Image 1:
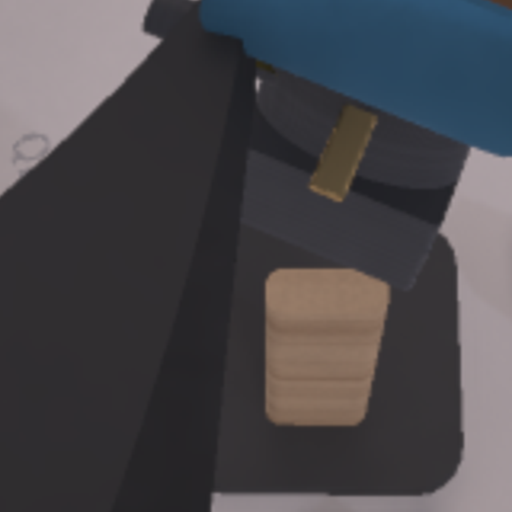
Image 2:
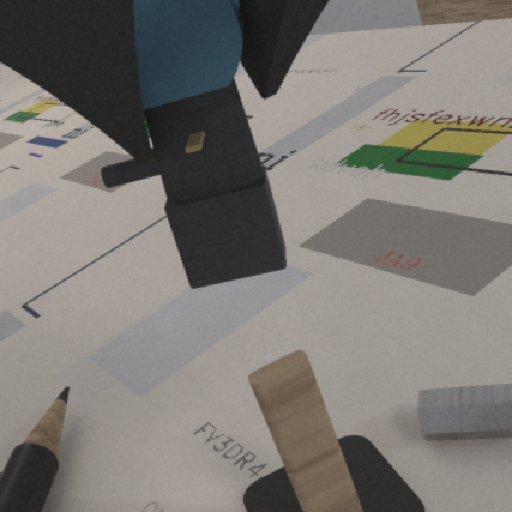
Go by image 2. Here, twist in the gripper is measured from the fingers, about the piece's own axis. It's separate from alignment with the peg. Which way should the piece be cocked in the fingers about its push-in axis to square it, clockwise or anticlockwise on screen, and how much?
anticlockwise, 21.2°
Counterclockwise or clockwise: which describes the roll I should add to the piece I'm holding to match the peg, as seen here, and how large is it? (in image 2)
Counterclockwise, 21.3°.
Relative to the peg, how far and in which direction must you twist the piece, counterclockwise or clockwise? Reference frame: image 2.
Twist it 21.3° counterclockwise.
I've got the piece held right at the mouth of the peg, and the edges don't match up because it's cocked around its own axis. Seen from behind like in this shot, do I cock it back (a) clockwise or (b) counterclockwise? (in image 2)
b
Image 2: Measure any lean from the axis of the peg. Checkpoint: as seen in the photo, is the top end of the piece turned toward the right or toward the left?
right
